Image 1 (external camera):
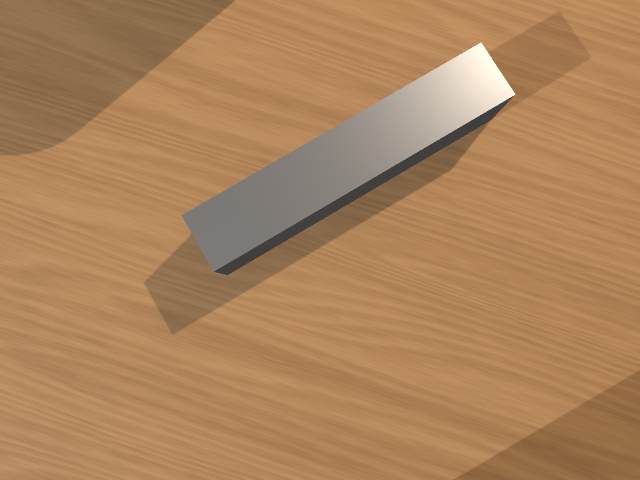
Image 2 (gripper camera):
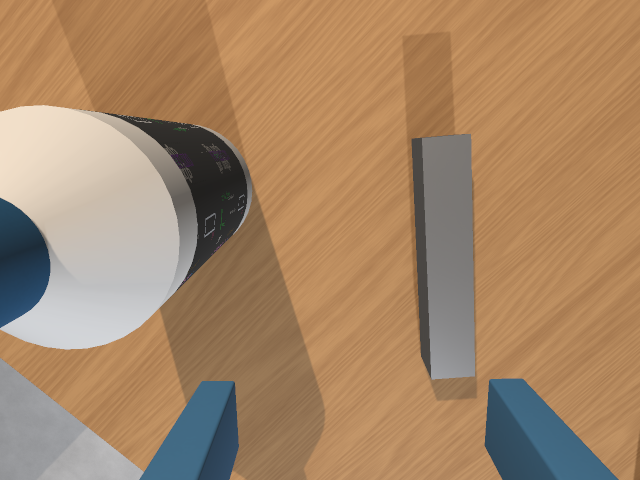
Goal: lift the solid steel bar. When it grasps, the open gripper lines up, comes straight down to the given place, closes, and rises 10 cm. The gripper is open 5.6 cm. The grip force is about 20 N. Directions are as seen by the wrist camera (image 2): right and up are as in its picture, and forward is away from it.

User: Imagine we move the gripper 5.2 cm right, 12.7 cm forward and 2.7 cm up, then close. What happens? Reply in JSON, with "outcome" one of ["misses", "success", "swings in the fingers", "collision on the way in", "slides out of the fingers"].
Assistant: {"outcome": "success"}

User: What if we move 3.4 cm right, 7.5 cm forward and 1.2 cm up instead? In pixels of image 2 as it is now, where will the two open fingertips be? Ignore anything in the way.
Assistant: (357, 309) and (502, 307)

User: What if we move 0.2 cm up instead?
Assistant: (237, 408) and (486, 406)

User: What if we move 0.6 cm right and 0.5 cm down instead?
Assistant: (262, 439) and (512, 437)

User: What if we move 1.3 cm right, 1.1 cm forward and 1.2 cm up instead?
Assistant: (295, 351) and (520, 349)
